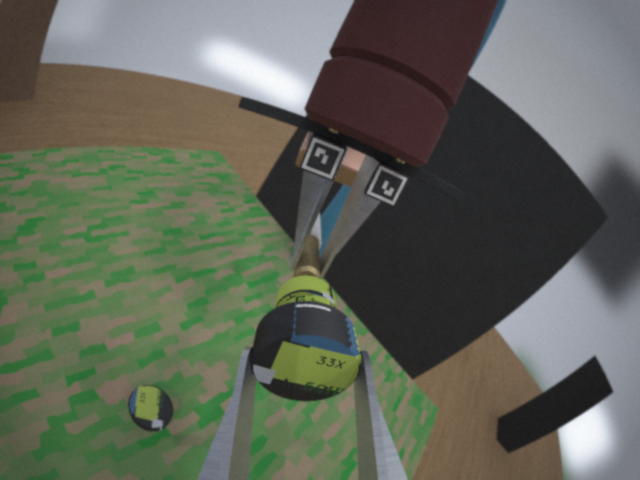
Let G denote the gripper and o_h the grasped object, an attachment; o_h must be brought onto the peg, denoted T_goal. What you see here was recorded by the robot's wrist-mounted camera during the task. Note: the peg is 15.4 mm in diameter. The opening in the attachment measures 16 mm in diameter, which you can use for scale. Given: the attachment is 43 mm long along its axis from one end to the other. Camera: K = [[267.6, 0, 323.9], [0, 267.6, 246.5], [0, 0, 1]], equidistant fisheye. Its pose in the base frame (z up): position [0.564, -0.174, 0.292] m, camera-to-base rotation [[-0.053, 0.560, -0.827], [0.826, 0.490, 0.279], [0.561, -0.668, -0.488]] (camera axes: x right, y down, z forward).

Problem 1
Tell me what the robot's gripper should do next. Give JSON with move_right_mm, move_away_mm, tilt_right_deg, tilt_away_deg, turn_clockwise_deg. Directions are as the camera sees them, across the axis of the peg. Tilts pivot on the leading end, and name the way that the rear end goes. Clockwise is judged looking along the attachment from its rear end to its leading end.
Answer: {"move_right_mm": 0.0, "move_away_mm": 5.7, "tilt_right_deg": -1, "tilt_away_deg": 2, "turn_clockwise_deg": 0}
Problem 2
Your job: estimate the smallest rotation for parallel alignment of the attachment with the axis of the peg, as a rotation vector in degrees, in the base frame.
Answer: [0, 2, 0]
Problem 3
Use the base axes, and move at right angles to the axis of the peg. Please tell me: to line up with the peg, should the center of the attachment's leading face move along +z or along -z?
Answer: -z
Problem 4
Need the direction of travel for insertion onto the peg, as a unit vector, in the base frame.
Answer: [-0.98, 0.02, -0.18]
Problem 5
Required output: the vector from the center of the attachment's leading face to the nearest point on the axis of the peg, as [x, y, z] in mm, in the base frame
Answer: [0.9, 2.8, -4.9]
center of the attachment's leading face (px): (305, 300)
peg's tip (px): (306, 279)
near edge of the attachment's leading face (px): (306, 275)
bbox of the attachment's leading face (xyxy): [276, 275, 334, 323]
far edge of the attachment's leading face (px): (304, 323)
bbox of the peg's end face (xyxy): [296, 270, 316, 288]
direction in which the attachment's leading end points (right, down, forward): [-0.06, -0.39, 0.92]
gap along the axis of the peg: 0.0276 m
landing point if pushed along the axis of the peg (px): (307, 270)
